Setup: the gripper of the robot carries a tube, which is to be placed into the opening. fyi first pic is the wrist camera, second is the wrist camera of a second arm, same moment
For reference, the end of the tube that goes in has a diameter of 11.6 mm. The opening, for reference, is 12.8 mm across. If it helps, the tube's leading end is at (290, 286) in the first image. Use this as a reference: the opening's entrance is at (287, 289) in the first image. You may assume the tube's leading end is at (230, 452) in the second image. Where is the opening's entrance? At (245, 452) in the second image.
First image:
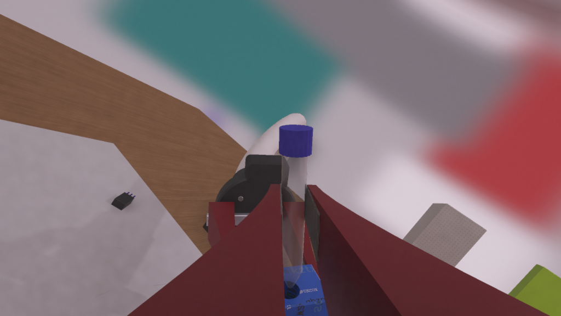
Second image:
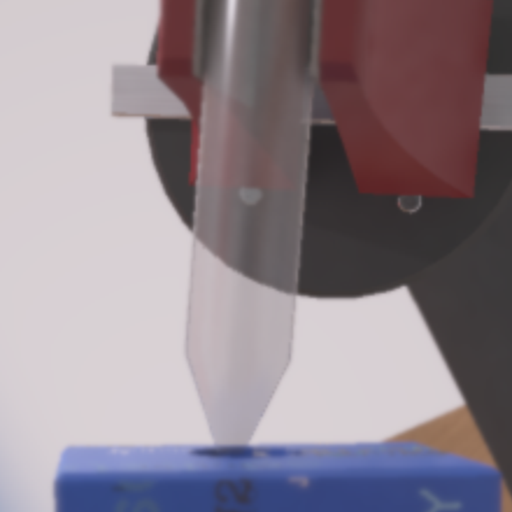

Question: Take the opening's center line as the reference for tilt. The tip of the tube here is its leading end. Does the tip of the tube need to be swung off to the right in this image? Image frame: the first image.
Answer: No.

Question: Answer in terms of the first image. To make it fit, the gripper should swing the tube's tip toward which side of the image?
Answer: Left

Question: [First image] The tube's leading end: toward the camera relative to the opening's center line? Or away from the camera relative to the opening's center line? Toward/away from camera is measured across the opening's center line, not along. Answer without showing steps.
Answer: Away

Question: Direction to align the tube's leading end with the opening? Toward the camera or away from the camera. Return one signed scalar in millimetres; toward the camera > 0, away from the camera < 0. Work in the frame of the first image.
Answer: +2.4

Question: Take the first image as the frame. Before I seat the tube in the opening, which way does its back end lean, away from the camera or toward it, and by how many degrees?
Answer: Toward the camera, by 3 degrees.
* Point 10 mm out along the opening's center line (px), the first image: (289, 273)
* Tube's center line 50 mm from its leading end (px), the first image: (293, 199)
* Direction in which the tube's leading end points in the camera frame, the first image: [-0.02, 0.95, 0.30]
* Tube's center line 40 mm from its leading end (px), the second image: (259, 79)
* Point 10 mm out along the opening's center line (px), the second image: (245, 361)
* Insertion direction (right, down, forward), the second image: [0.00, 0.99, 0.11]
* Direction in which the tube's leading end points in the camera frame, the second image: [-0.08, 0.99, 0.07]
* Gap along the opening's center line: 0.2 mm
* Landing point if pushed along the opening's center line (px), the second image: (230, 454)
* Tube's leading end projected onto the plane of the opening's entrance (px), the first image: (290, 286)

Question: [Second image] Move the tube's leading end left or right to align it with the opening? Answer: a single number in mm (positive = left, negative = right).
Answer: -1.7

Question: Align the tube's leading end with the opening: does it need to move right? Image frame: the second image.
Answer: Yes
